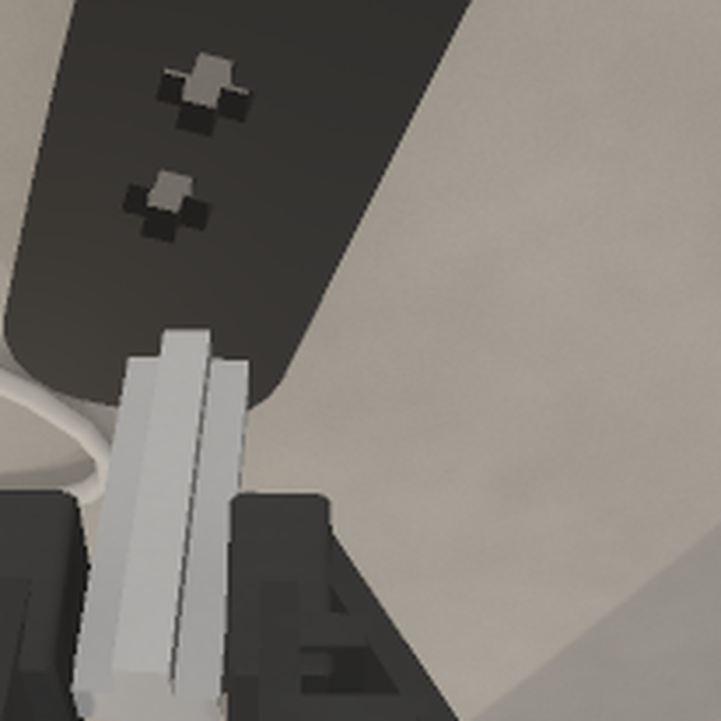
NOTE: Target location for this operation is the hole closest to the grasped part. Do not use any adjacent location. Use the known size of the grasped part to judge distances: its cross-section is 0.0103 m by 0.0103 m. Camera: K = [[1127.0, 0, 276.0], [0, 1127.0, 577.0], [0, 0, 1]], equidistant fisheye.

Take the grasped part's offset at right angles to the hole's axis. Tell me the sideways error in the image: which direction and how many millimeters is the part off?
Right, 1 mm
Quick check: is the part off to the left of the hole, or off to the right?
It's off to the right.
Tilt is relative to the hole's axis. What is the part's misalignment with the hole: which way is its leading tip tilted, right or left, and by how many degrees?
Right, 2.0 degrees
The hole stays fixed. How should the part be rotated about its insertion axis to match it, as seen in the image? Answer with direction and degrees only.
clockwise 17.1 degrees
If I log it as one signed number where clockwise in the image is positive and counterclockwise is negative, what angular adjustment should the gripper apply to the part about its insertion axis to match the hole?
17.1°
